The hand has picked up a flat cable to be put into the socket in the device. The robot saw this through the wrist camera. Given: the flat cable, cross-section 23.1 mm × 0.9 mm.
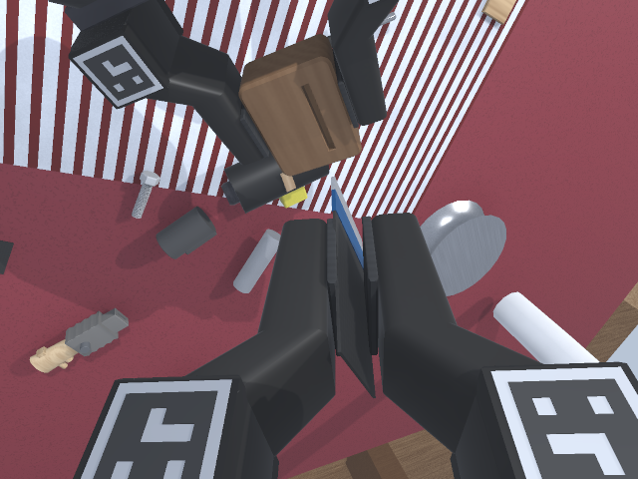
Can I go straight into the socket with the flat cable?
Not yet. Shift the flat cable 0.006 m left and 0.002 m away from the camera. Then slide it straight in.

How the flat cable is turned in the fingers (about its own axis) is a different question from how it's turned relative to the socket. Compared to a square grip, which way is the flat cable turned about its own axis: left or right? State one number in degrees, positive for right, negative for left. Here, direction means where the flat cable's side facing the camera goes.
-14

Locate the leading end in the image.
[347, 211]

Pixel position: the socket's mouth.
[319, 119]

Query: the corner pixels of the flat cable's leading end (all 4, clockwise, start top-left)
[330, 177], [334, 176], [361, 239], [358, 240]

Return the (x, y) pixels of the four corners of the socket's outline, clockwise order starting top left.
[301, 87], [308, 84], [335, 148], [329, 150]

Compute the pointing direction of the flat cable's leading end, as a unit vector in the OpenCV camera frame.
[0.00, -0.77, 0.63]

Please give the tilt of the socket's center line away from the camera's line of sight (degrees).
32°

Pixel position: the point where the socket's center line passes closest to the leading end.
[324, 220]

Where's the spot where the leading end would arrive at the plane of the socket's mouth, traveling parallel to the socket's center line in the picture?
[337, 111]
